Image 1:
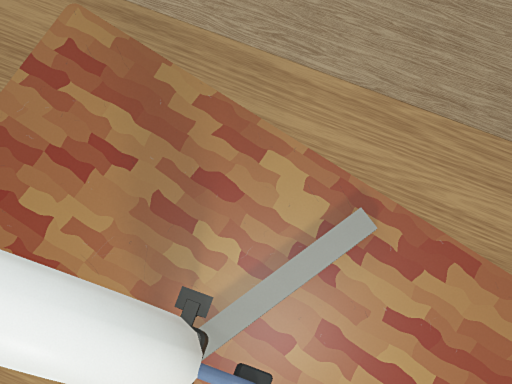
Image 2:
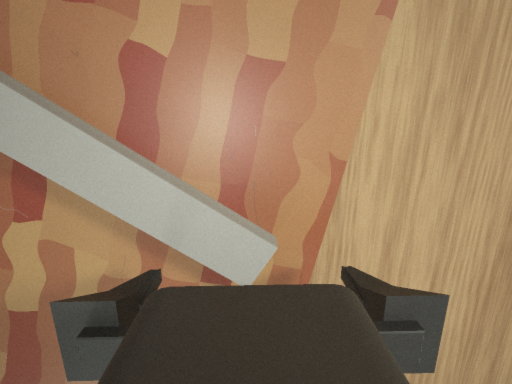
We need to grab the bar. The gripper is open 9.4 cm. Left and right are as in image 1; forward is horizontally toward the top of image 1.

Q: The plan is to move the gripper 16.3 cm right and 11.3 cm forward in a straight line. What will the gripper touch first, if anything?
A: Nothing
